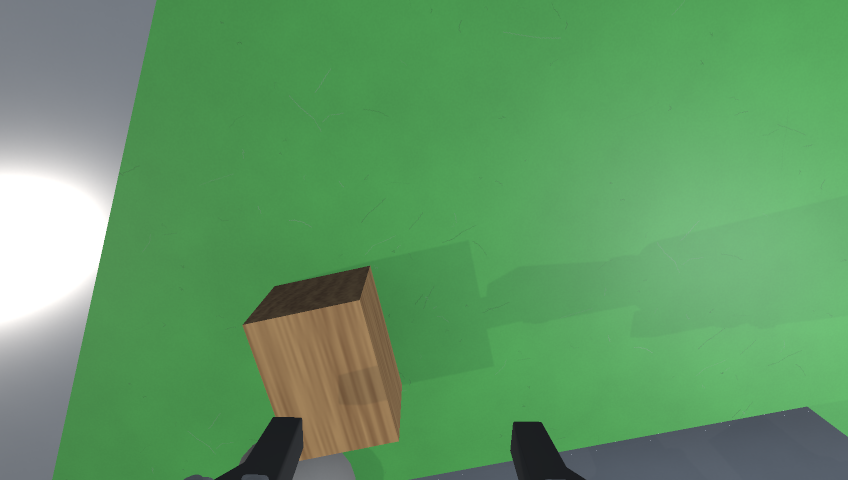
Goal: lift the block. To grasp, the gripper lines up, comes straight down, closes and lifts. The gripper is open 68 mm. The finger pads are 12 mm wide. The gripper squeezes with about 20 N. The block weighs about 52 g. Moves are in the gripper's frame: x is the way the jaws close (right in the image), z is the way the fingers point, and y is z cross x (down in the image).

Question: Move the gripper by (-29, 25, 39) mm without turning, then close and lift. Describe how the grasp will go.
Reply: A finger catches its edge, and pushes it aside.

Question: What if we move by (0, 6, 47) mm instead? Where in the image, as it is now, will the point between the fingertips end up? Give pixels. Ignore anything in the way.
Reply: (409, 371)

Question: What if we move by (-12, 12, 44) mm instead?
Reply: (380, 387)
